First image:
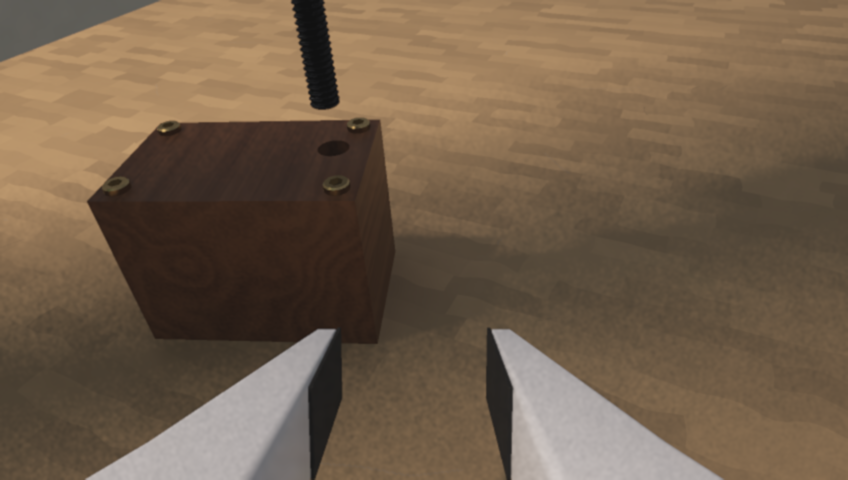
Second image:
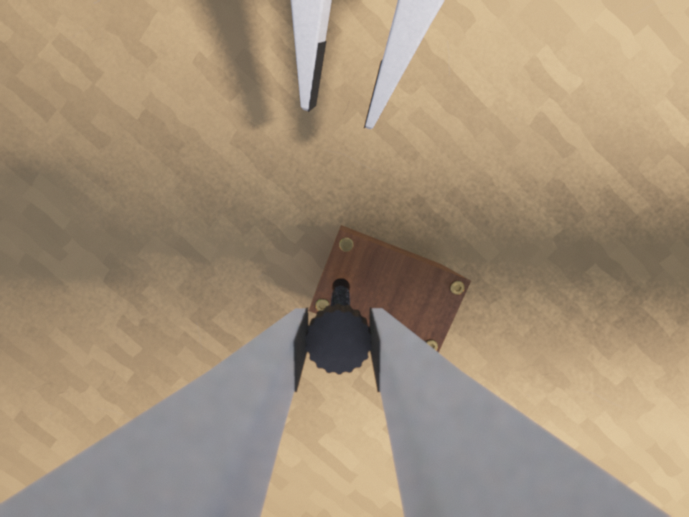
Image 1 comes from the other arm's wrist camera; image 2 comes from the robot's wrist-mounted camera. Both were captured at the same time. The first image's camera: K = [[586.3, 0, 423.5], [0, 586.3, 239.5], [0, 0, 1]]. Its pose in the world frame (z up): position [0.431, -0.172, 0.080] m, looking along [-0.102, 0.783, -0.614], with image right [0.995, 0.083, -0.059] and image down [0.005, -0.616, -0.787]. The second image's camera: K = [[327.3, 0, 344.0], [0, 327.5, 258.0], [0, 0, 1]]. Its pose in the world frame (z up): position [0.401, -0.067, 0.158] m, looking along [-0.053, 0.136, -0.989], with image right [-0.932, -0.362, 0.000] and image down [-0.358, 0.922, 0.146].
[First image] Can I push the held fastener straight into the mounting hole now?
Yes. It's lined up and straight, so push it straight in.
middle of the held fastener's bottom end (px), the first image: (325, 104)
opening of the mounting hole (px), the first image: (333, 148)
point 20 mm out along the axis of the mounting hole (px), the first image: (321, 78)
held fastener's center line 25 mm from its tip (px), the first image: (308, 5)
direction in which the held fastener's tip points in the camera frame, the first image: [0.06, 0.79, 0.61]
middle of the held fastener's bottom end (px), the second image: (340, 294)
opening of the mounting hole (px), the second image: (340, 287)
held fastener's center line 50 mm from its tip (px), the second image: (338, 336)
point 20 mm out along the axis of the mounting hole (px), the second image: (340, 297)
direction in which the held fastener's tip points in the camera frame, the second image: [0.00, -0.14, 0.99]
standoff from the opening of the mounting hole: 1.31 cm
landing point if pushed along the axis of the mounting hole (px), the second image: (341, 287)
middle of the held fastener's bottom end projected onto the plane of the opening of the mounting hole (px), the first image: (333, 148)
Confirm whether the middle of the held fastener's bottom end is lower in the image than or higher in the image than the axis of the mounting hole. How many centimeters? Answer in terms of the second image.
lower, 0.01 cm
